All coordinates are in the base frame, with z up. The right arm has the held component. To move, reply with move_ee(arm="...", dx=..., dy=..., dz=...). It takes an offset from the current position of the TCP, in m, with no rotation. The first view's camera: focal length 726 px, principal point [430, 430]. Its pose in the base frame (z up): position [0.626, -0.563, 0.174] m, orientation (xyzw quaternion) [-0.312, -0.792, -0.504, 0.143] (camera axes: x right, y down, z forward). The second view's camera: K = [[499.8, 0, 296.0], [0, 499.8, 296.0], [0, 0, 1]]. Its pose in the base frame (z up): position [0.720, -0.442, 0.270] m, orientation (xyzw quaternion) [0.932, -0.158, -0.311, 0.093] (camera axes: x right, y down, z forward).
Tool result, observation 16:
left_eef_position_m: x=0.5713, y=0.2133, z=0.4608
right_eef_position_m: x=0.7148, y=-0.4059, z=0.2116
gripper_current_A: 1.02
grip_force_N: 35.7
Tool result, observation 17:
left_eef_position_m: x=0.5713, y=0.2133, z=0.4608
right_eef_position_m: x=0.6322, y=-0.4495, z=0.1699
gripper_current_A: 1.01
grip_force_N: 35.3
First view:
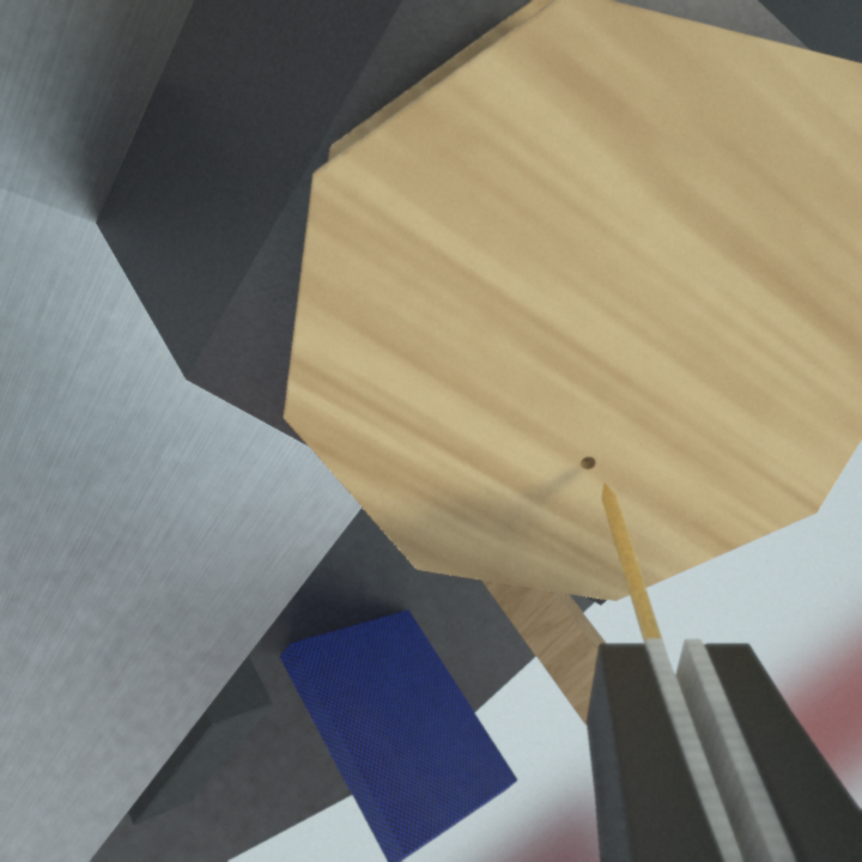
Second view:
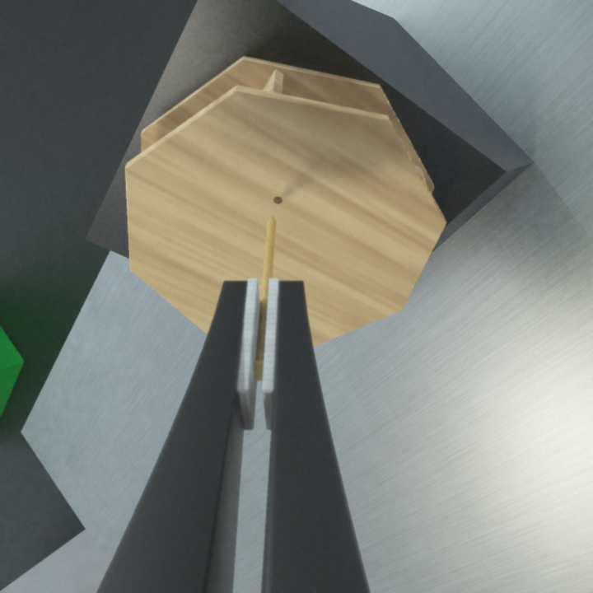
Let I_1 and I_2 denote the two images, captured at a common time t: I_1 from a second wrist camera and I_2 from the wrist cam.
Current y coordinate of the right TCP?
-0.4495 m
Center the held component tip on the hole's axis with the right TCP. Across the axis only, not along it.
move_ee(arm="right", dx=0.0016, dy=-0.0001, dz=-0.0006)
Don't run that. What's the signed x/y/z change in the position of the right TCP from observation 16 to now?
x=-0.0826, y=-0.0436, z=-0.0417
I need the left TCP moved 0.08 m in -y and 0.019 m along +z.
move_ee(arm="left", dx=0.0000, dy=-0.0800, dz=0.0190)
